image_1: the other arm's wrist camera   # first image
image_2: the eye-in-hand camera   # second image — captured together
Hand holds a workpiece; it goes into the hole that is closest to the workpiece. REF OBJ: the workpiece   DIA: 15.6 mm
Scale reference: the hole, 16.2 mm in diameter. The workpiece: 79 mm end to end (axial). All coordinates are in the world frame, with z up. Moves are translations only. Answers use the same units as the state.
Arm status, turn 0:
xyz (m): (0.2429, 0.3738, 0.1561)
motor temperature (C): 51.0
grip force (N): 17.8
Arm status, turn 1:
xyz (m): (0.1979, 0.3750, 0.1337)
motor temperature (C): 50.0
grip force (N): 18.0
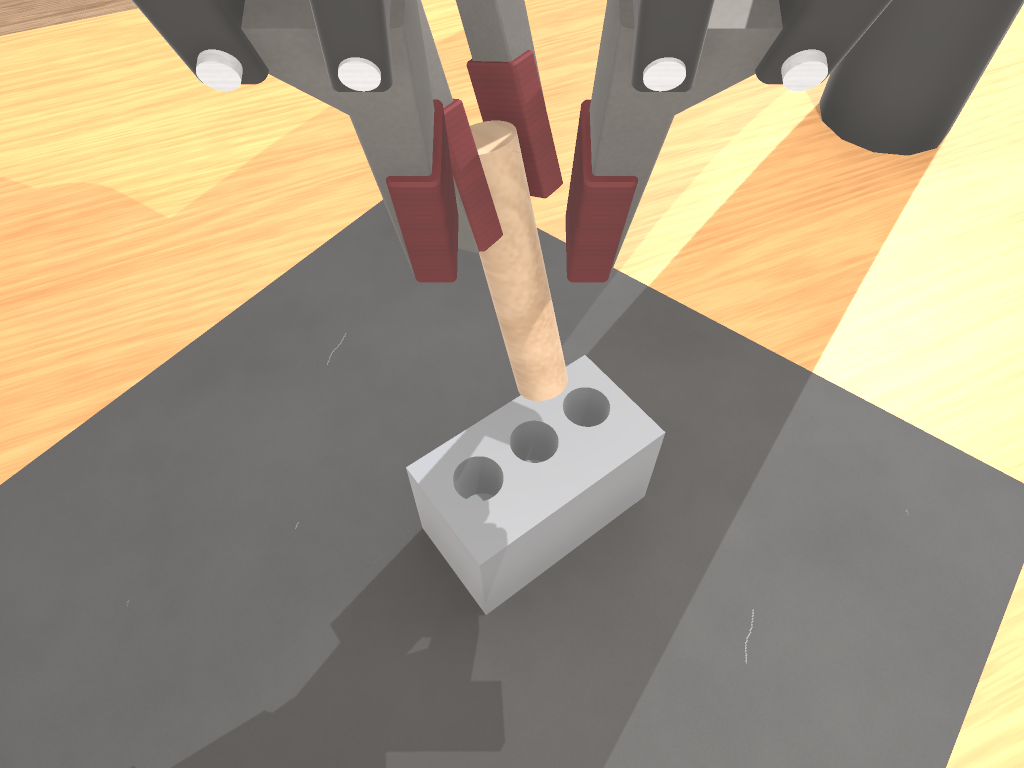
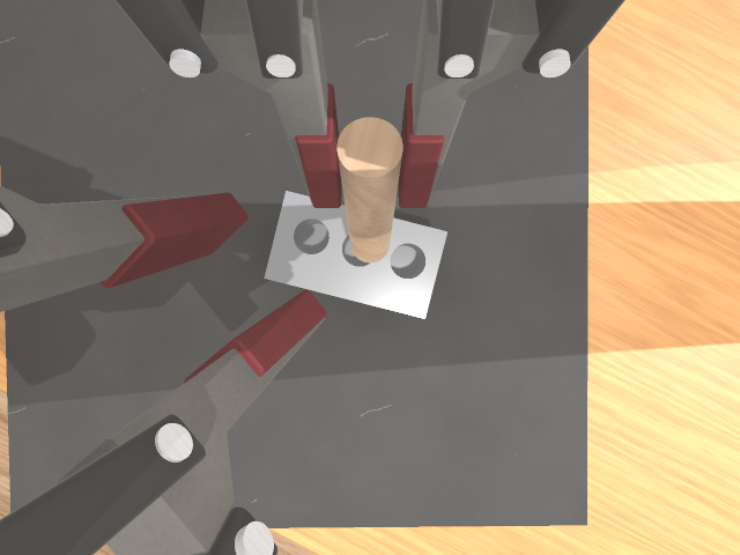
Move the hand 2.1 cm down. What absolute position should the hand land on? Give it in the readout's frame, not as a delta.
(0.1979, 0.3750, 0.1127)
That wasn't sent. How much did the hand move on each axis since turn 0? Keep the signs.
(-0.0450, 0.0012, -0.0224)
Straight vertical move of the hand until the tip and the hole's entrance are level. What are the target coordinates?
(0.1979, 0.3750, 0.1061)
